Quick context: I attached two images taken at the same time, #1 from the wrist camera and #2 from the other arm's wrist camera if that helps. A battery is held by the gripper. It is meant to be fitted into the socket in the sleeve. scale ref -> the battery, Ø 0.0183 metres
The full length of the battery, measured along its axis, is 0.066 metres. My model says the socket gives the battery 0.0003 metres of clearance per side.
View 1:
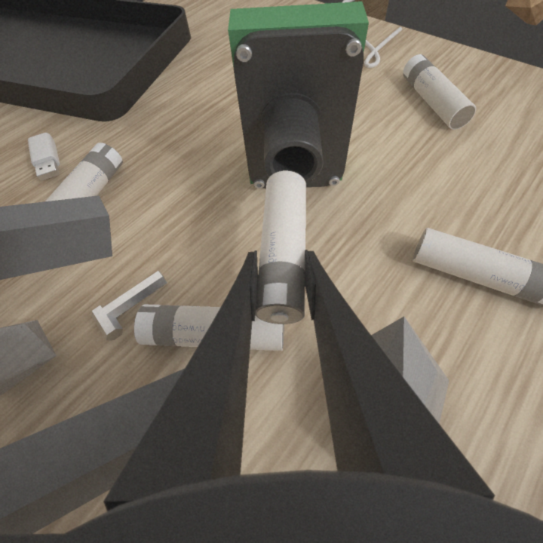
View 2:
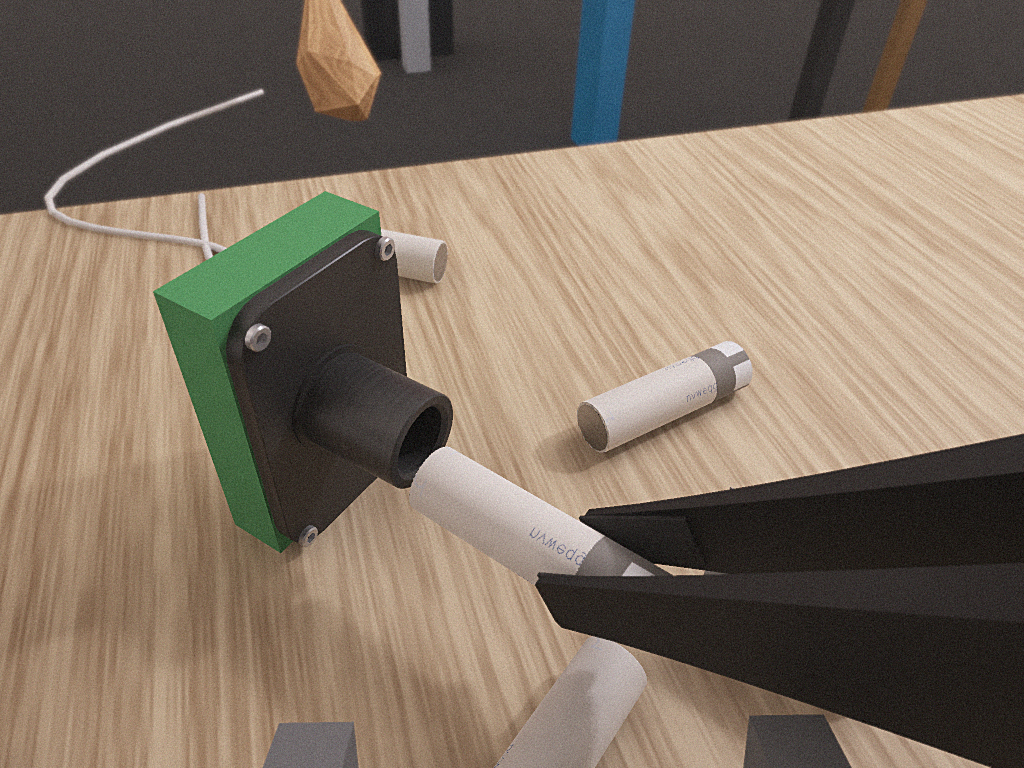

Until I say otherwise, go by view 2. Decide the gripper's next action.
Tilt the battery's rear end 3° toward the top of the picture and 2° away from the viewer, pivoting on its tip. Shift the battery 7 mm toward the top of the picture and 4 mm toward the viewer. Then guide it straight in.
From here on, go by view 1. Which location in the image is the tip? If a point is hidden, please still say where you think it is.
x=286, y=185
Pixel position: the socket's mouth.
x=293, y=165
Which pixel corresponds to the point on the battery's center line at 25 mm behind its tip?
x=284, y=228
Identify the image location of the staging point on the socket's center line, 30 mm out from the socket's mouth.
x=296, y=217
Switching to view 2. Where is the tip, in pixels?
x=431, y=477
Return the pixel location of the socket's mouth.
x=423, y=442
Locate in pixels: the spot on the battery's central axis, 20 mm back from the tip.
x=493, y=514
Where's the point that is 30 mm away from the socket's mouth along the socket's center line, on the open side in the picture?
x=522, y=492
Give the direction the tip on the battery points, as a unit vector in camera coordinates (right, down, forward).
[-0.81, -0.41, 0.42]
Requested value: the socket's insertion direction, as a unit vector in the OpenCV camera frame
[-0.85, -0.38, 0.38]
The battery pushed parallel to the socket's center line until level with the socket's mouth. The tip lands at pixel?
x=416, y=469
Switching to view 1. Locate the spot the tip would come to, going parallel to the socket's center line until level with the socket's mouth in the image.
x=285, y=177
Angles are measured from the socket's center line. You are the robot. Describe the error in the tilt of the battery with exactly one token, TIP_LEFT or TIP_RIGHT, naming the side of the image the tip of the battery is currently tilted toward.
TIP_RIGHT
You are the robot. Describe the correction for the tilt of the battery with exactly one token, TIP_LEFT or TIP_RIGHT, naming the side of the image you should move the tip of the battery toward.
TIP_LEFT
